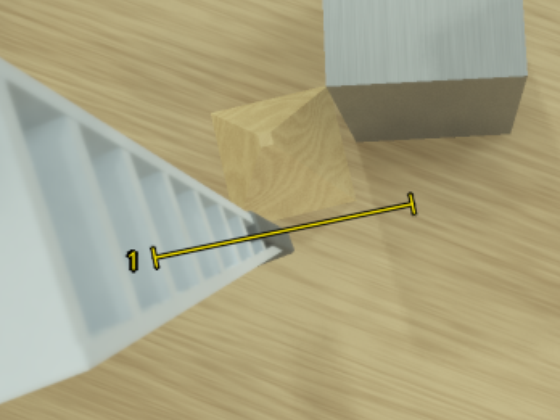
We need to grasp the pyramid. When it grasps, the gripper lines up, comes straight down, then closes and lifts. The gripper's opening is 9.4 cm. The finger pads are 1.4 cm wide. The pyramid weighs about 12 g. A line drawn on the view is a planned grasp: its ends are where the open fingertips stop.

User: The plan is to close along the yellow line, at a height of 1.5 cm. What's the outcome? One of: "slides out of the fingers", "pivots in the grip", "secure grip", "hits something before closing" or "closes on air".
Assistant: closes on air
